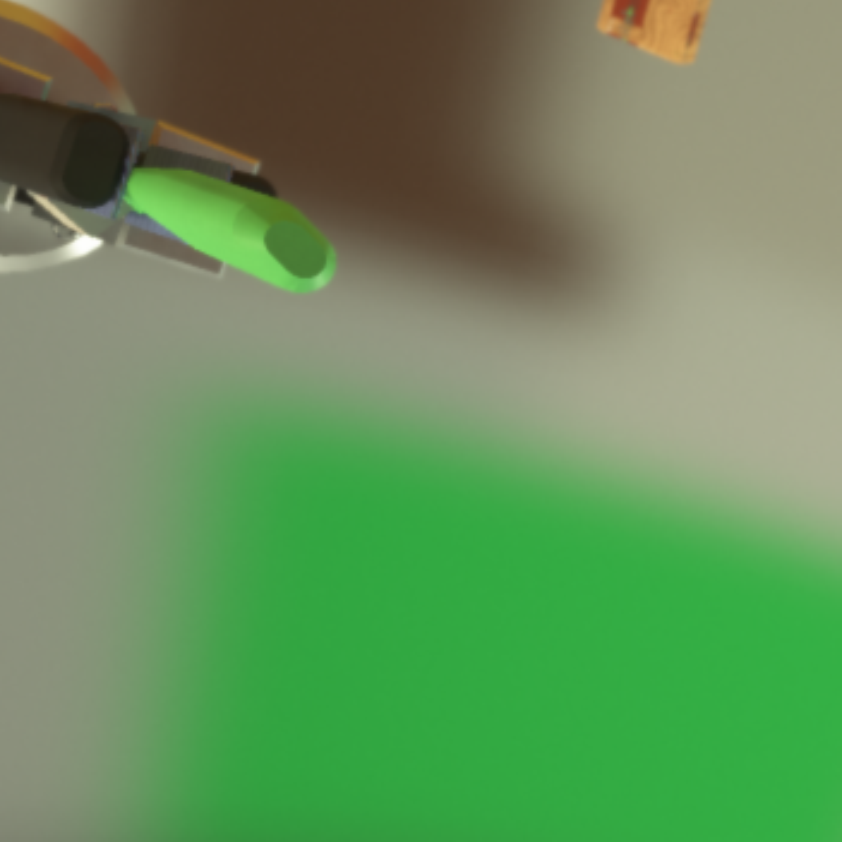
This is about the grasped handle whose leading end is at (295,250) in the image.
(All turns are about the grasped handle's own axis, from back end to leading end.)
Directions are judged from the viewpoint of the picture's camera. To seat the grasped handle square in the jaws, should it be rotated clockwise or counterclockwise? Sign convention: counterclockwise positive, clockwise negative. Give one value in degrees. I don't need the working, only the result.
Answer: 28
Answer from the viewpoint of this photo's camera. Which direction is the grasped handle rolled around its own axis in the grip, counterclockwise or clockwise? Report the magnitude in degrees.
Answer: clockwise, 28 deg
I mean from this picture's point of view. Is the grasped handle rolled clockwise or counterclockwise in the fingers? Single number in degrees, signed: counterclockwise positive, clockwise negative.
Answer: -28
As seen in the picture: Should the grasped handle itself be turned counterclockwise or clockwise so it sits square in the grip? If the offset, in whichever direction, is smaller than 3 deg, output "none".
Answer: counterclockwise
